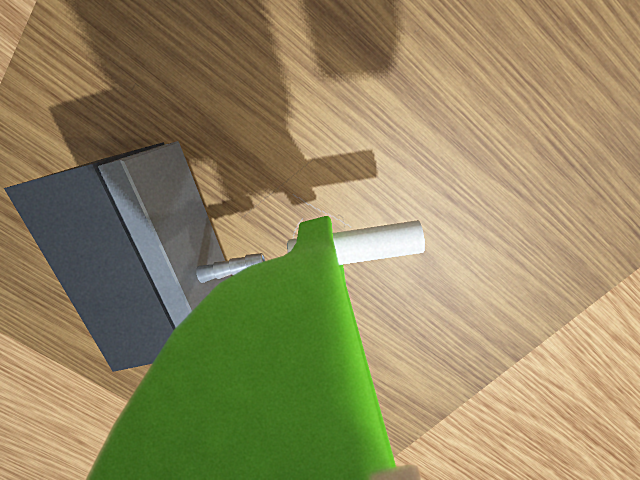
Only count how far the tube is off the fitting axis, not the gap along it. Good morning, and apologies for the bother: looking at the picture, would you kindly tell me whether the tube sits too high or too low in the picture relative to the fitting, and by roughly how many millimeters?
Too low, by 0.6 mm
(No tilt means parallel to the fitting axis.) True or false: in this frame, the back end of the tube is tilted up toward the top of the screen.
False
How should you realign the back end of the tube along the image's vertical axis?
Tilt it up
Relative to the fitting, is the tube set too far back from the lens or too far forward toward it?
Too far forward toward the lens, 9.6 mm.
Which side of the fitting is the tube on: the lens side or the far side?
the lens side
